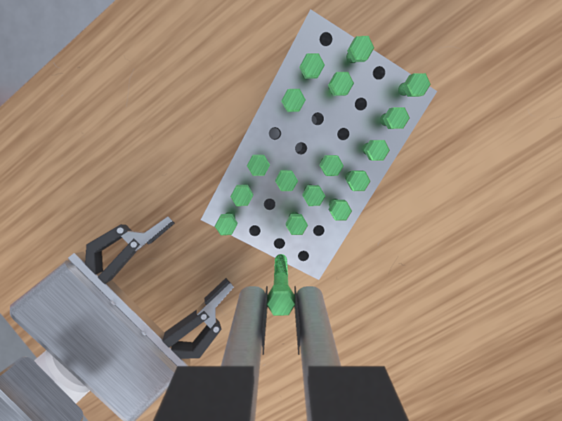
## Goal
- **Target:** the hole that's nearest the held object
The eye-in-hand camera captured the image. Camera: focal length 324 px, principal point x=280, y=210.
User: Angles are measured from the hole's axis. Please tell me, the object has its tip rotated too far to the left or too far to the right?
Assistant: Too far to the right.
